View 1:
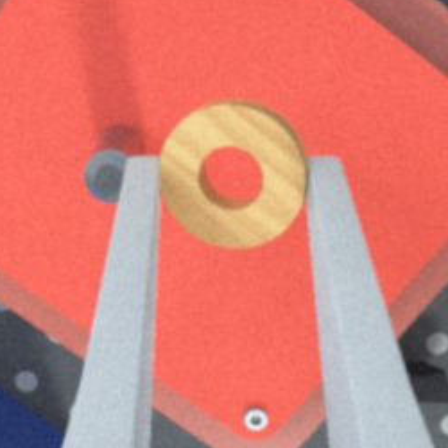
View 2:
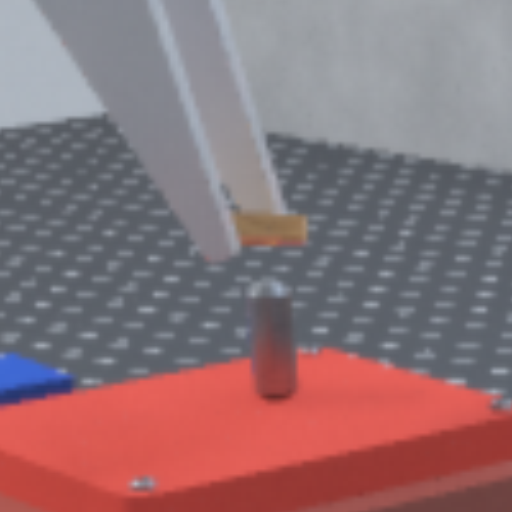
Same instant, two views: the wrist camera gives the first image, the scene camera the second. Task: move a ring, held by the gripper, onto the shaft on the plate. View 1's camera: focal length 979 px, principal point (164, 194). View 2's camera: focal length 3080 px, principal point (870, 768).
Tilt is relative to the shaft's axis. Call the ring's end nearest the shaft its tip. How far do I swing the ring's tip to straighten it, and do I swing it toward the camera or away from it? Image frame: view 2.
14°, away from the camera
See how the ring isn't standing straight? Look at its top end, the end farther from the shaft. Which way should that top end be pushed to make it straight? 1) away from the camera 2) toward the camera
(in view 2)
2
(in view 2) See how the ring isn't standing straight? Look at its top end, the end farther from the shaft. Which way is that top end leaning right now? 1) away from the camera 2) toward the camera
1
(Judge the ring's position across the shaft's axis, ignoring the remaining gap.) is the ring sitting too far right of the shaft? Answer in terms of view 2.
no
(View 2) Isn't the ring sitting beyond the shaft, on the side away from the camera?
No
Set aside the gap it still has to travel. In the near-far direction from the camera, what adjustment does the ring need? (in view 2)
Move it farther from the camera.
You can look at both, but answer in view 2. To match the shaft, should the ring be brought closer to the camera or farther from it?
Farther
